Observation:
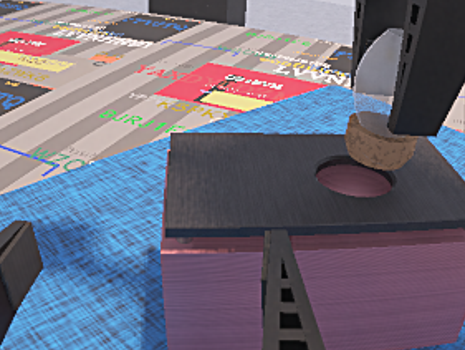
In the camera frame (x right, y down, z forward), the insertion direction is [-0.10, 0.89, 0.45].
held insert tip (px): (375, 155)
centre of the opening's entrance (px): (355, 174)
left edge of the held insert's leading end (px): (347, 148)
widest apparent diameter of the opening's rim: 78 px
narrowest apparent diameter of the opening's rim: 37 px
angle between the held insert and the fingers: 0.0°
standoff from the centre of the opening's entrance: 7.0 mm
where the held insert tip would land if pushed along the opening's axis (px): (372, 173)
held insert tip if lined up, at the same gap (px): (358, 156)

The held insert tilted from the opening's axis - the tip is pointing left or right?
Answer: left

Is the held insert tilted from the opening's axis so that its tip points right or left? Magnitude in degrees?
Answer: 4.7° left

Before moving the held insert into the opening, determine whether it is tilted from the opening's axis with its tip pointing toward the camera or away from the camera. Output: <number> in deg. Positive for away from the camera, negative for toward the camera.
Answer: -1.1

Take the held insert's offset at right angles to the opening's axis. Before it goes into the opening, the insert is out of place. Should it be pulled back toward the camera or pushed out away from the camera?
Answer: Pulled back

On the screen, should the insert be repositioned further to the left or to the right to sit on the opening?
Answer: It should be repositioned further to the left.

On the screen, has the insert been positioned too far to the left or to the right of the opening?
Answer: It has been positioned too far to the right.
